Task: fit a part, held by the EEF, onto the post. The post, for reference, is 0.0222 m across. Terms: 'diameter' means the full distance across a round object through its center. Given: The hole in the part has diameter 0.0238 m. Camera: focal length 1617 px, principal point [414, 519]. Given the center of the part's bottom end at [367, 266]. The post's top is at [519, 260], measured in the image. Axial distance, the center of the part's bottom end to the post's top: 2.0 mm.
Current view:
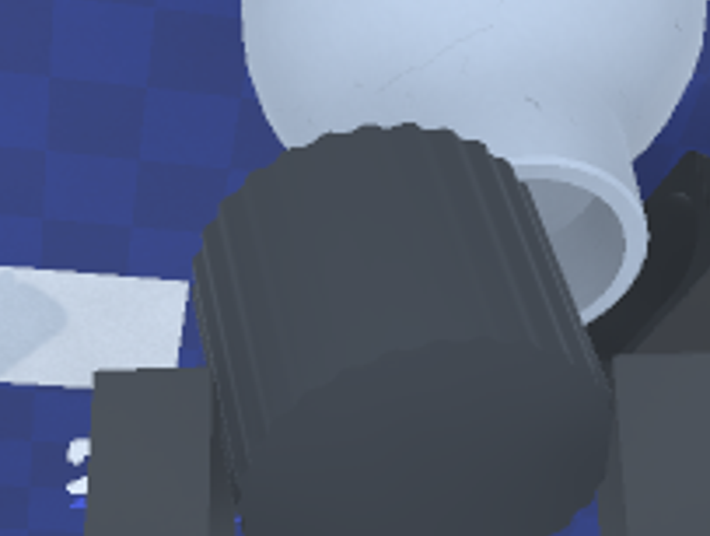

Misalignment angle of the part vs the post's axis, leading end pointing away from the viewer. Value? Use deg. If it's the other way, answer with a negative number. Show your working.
Leading end at [367, 266]
20 mm back along its center line: [422, 447]
If it were straight, that would be at [389, 454]
The difference has a component of 0.3 px toward the viewer
At about 8.28 px/mm, that's 0.3 / 8.28 = 0.0 mm
Its tail end leans asin(0.0 / 20) = 0° that way
So: 0
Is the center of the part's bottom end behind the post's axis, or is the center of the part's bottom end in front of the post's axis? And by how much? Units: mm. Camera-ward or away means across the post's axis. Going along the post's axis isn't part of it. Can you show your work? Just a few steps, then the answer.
Leading end at [367, 266], post at [519, 260]
Gap along the axis ≈ 2.0 mm
Pushed straight on, it lands at [365, 249]
Its miss has a component of 35.3 px toward the viewer
Scale that way ≈ 8.51 px/mm
Offset = 35.3 / 8.51 = 4.1 mm
So: 4.1 mm in front
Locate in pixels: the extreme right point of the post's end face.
[643, 240]
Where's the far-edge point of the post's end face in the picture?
[528, 343]
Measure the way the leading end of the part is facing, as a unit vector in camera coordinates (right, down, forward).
[-0.22, -0.78, 0.59]
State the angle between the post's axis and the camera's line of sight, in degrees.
46
